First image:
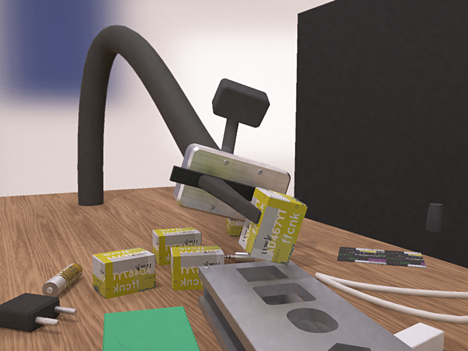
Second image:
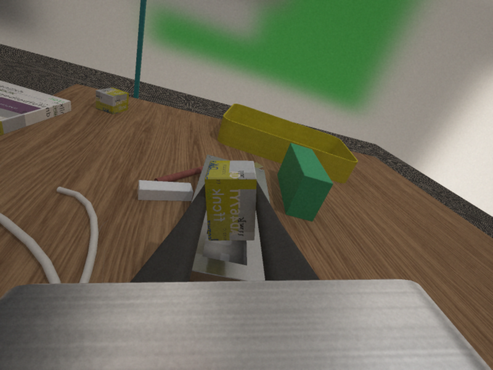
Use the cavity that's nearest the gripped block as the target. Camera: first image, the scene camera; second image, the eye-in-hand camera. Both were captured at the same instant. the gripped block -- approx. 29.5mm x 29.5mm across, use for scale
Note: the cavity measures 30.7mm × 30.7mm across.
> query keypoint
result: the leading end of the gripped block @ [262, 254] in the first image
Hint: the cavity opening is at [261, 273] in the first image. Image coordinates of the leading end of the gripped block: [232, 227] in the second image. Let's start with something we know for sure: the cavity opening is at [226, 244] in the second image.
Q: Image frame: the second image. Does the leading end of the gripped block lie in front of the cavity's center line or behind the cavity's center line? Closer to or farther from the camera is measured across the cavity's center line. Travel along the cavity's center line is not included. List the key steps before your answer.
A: The second image: leading end at [232, 227], cavity at [226, 244]
The first image: leading end at [262, 254], cavity at [261, 273]
Let g be the gap along the axis, d the offset away from the second image's camera, and s the offset to the right in the second image
s ≈ -0.1 mm
In the second image it looks 11.9 mm out along the axis: 0.74 g + 0.68 d = 11.9
In the first image it looks 13.3 mm out along the axis: 0.95 g - 0.31 d - 0.05 s = 13.3
Solving: g = 14.5 mm, d = 1.7 mm
Answer: Behind
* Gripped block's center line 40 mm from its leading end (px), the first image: [279, 201]
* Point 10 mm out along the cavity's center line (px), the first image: [261, 259]
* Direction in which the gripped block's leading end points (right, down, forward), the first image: [-0.29, 0.95, 0.10]
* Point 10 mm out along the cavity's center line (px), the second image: [230, 234]
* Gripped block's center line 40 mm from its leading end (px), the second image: [231, 175]
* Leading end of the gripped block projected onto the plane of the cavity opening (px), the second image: [226, 243]
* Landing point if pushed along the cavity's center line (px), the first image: [262, 273]
